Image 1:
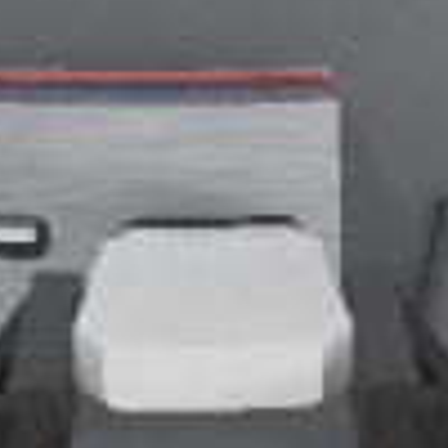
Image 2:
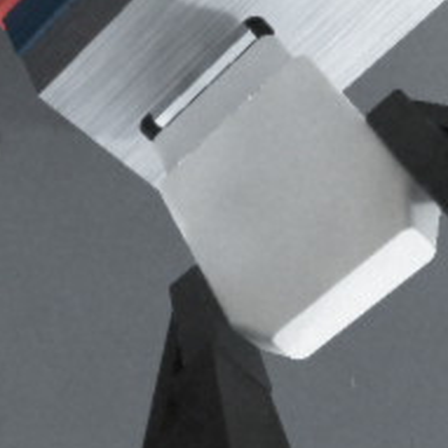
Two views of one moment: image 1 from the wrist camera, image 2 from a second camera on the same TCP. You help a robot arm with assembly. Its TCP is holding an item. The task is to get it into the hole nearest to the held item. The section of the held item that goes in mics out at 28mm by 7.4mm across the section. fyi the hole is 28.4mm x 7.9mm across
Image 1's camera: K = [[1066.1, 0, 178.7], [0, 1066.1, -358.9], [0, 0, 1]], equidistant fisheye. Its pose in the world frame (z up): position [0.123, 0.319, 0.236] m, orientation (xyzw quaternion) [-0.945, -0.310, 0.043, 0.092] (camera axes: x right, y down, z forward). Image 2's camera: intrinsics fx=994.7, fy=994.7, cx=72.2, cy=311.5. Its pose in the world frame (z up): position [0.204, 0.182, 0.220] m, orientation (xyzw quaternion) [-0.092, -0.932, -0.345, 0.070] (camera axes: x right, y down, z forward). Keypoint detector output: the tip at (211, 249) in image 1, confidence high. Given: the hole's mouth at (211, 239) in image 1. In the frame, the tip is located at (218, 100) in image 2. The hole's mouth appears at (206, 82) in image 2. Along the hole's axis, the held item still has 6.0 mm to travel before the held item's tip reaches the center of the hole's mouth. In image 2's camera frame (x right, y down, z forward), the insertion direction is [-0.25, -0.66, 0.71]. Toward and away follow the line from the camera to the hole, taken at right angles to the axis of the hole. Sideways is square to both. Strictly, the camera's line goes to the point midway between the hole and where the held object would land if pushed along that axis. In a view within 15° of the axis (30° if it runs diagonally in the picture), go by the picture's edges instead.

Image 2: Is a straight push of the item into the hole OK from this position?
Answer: Yes. It's lined up and straight, so slide it straight in.
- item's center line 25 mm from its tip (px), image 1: (212, 301)
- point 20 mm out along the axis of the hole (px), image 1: (212, 277)
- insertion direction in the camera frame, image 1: [0.03, 0.27, 0.96]
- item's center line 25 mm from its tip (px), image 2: (275, 183)
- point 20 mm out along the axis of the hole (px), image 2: (248, 144)
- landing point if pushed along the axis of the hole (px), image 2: (206, 82)
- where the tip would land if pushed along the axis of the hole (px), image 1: (211, 239)
